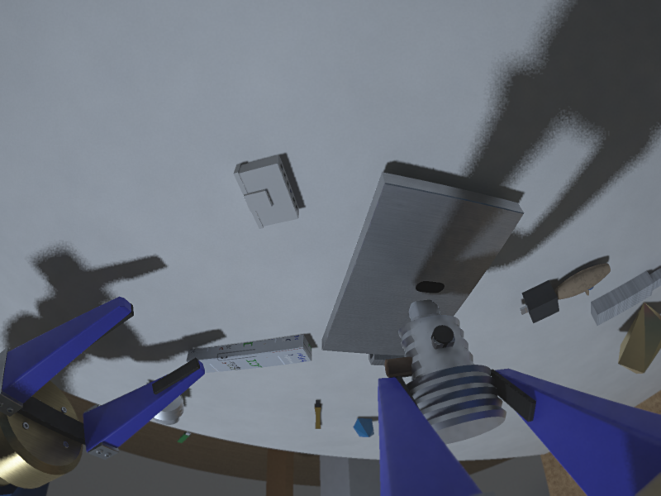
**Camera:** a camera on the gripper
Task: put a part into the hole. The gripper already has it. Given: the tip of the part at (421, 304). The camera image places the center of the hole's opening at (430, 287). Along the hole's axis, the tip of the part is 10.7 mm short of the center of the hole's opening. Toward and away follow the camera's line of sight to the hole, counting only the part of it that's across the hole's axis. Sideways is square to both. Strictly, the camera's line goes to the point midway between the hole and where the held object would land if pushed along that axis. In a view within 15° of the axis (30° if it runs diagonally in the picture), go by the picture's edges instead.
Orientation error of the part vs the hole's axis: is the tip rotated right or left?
left
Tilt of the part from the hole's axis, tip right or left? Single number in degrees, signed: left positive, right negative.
4
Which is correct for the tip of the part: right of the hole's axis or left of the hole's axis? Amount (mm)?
6.2 mm left
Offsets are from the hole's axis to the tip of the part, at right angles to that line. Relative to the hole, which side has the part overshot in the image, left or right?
Left
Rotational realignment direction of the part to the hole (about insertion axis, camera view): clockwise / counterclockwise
clockwise
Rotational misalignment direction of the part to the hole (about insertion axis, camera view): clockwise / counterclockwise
counterclockwise
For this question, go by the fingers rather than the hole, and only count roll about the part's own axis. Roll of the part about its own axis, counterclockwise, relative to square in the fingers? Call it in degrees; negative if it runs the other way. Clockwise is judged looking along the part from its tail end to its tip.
0
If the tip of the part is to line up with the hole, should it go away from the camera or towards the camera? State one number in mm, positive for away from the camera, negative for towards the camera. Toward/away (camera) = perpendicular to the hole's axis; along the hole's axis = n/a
2.6
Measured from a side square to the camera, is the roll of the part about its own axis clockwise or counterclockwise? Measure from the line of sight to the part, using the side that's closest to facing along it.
clockwise
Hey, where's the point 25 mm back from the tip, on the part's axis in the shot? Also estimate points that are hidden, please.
(435, 347)
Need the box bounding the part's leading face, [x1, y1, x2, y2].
[410, 299, 432, 308]
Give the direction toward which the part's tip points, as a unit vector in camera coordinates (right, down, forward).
[-0.10, -0.66, 0.74]
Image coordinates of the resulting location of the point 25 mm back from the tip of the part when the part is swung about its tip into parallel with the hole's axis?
(431, 348)
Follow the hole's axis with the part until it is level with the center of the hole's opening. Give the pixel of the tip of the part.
(417, 287)
